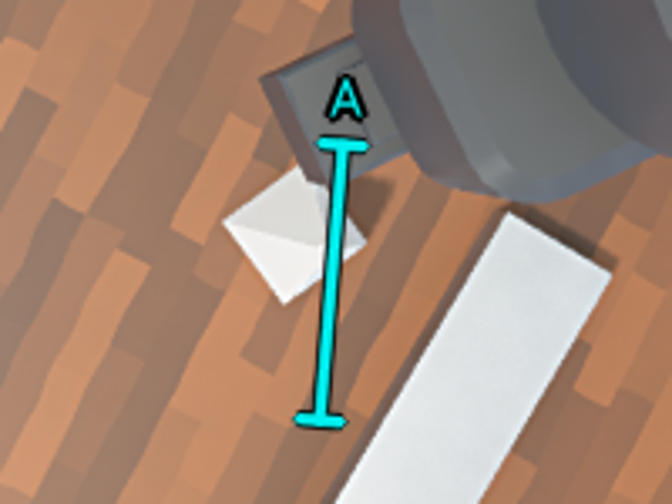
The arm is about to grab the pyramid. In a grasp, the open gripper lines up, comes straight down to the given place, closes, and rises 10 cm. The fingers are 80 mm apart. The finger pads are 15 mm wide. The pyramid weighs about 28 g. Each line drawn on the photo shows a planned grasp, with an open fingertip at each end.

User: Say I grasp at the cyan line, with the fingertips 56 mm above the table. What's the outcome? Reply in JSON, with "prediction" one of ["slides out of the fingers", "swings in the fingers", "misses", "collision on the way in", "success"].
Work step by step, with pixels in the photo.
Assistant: Open fingertips: (319, 420) and (342, 144)
Way in: clear.
The fingers overlap it by 23 mm from their tips.
Width at the pads: 15 mm
Once gripped, the pads press on it about 15° from head-on.
Weight: about 28 g
Center of mass: (303, 236), 2 mm horizontally from the middle of where it's gripped
The pads can hold that.
Answer: {"prediction": "success"}
